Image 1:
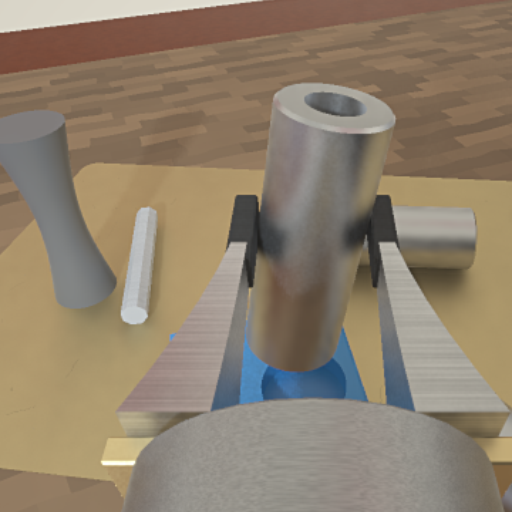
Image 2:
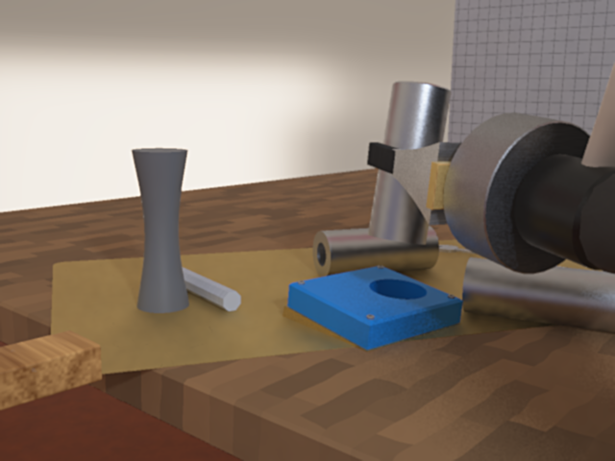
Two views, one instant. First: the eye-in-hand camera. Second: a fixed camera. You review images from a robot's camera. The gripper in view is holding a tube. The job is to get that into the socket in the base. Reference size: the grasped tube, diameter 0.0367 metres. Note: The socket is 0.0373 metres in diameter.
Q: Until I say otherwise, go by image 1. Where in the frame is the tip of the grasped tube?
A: [292, 335]
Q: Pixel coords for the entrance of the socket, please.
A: [303, 384]
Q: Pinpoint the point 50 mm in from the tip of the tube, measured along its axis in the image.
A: [311, 232]
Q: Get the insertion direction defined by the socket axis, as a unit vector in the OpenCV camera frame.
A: [0.00, 0.74, 0.67]
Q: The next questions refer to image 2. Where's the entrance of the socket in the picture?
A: [398, 288]
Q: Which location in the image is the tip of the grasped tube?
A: [396, 239]
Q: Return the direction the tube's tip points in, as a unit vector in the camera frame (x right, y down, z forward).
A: [-0.15, 0.99, 0.07]
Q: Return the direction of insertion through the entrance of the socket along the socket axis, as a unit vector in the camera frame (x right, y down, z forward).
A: [-0.08, 0.96, 0.26]
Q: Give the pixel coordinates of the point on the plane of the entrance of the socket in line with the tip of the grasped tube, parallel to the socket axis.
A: [390, 288]
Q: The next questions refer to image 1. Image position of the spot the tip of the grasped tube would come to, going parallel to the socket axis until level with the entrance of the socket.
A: [294, 380]
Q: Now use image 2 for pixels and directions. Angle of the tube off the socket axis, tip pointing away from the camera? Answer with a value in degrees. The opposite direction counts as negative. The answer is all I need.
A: -12
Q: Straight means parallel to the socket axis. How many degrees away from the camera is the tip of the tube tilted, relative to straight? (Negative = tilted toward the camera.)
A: -12°
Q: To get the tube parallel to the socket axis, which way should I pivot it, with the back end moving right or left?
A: left
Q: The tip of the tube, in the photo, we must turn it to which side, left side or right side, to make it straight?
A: right
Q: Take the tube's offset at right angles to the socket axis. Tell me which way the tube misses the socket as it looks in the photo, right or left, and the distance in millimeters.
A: Left, 5 millimeters
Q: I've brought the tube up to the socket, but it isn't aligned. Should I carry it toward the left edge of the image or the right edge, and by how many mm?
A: The right edge, 5 mm
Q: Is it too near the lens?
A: Yes
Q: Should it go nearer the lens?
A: No
